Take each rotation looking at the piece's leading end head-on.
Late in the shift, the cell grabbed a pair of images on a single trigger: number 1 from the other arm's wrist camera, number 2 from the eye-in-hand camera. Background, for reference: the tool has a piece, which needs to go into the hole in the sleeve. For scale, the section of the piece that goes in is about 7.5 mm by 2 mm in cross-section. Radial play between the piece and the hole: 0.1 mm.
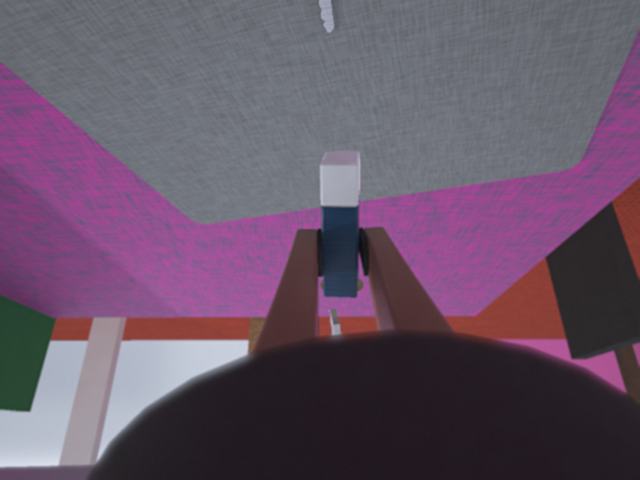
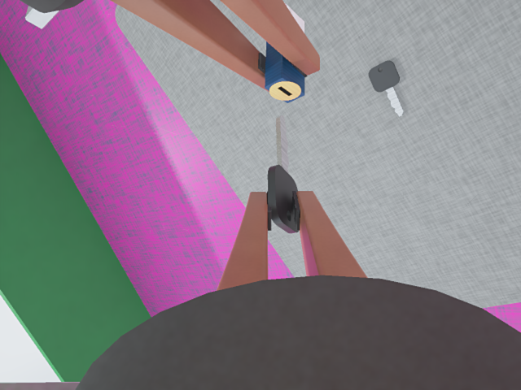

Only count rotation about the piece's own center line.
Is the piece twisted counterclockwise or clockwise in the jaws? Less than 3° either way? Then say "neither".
Clockwise

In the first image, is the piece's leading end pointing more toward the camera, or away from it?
Toward

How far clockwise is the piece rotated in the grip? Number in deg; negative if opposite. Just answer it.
+26
